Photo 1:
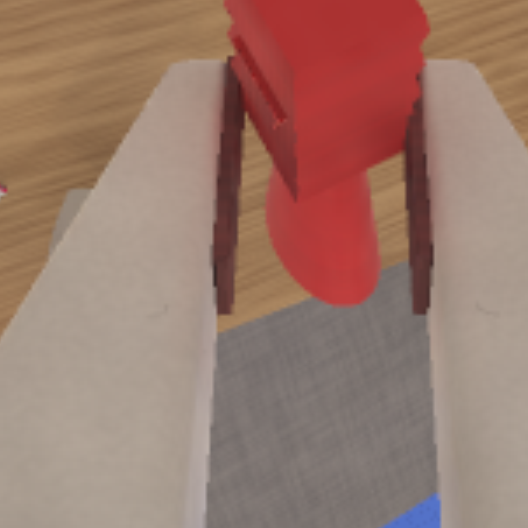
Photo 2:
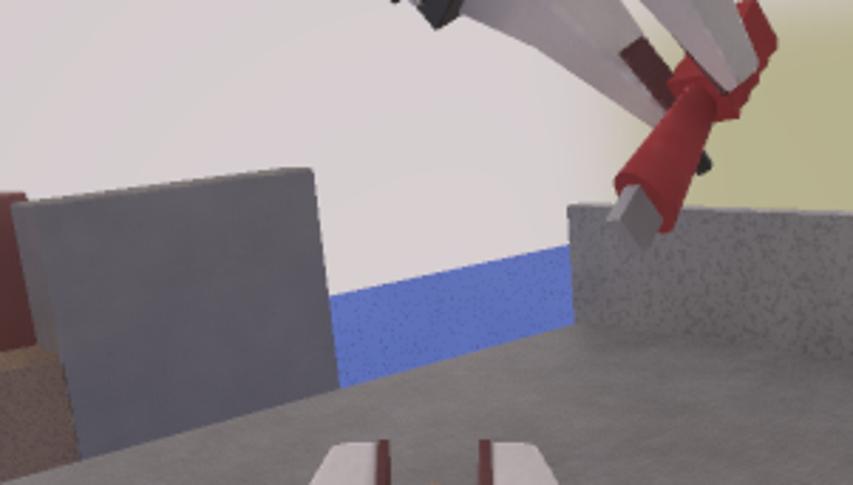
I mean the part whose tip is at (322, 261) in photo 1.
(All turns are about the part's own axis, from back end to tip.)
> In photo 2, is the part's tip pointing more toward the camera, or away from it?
Toward
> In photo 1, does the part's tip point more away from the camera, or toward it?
Away
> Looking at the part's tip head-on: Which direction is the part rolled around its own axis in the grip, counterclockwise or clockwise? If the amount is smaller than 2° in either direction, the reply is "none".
Clockwise
